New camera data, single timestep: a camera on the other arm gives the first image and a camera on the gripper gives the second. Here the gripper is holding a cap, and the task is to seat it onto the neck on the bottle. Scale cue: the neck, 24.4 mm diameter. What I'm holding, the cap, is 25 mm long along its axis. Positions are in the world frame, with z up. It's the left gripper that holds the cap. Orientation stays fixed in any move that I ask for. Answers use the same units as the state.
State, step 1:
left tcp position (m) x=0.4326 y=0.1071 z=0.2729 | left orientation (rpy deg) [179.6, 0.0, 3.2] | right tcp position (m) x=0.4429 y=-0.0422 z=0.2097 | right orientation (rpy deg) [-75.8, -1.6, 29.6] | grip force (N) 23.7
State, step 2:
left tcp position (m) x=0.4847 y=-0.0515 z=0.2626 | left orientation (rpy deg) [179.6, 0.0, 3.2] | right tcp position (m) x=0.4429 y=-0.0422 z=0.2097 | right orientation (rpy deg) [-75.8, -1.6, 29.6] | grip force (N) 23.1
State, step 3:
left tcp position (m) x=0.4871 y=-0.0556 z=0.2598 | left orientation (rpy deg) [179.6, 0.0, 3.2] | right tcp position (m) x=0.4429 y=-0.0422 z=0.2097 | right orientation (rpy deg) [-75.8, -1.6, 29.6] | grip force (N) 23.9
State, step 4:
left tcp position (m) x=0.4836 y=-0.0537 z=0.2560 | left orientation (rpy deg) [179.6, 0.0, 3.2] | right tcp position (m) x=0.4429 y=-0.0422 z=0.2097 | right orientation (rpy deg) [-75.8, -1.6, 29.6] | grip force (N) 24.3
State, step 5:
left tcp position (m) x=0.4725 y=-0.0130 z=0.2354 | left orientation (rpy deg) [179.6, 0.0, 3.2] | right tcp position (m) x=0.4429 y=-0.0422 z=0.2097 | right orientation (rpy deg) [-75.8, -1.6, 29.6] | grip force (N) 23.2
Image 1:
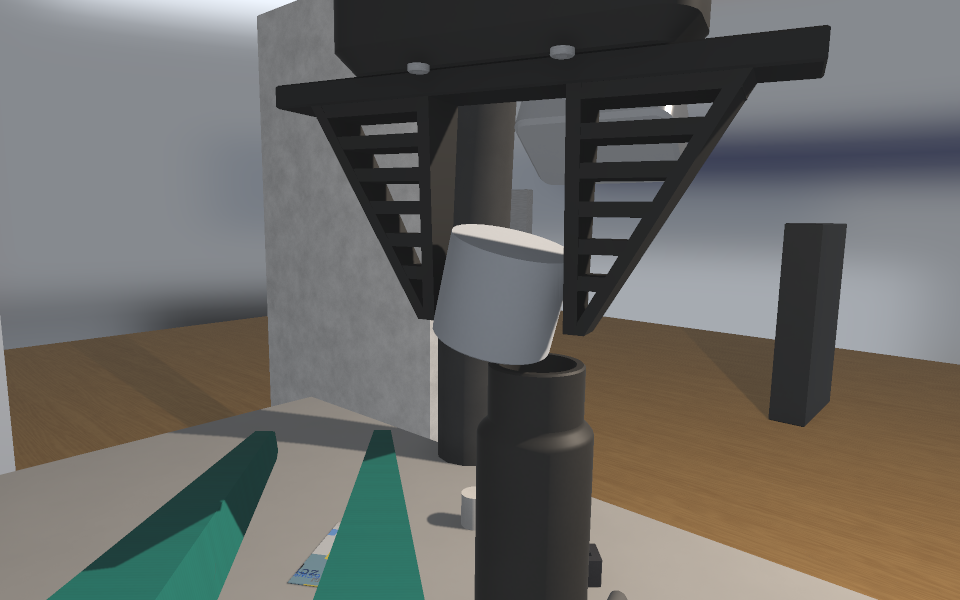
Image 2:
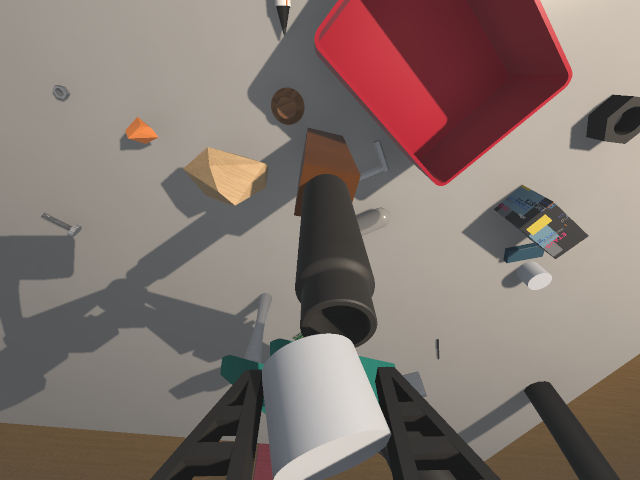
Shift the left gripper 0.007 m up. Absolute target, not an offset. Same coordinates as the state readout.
x=0.4725 y=-0.0130 z=0.2424
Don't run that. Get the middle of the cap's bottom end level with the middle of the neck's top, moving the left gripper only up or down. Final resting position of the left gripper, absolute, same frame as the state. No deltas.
x=0.4725 y=-0.0130 z=0.2287
